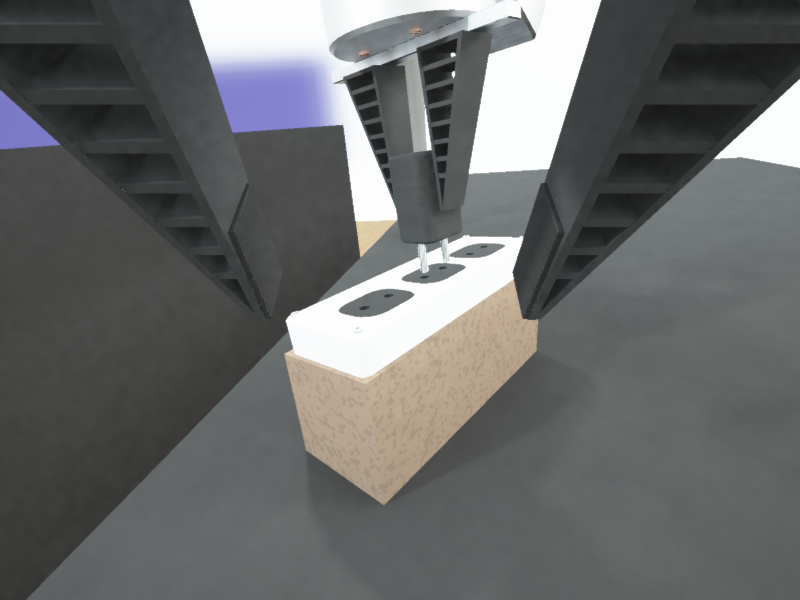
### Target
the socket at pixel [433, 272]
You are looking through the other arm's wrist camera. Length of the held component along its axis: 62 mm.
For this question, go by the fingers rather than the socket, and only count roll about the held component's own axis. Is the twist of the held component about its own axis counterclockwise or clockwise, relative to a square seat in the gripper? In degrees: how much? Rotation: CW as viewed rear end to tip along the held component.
0°
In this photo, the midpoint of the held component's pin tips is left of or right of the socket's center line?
Right
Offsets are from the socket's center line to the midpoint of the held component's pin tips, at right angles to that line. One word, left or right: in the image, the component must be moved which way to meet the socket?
left
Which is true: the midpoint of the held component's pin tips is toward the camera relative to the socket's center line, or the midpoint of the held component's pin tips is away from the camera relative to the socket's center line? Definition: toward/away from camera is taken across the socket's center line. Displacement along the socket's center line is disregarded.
Toward
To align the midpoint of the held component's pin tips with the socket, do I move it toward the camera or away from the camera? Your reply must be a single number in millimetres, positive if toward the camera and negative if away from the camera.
-25
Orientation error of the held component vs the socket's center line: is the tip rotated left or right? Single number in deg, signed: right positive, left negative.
0
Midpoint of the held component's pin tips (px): (435, 266)
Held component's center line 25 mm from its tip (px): (430, 222)
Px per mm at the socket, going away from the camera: 0.5
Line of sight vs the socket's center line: 73°
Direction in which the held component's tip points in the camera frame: [0.15, 0.93, 0.34]
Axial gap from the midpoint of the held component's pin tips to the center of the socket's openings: 11 mm
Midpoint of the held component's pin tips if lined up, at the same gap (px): (431, 255)
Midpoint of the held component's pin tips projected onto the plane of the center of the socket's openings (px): (438, 284)
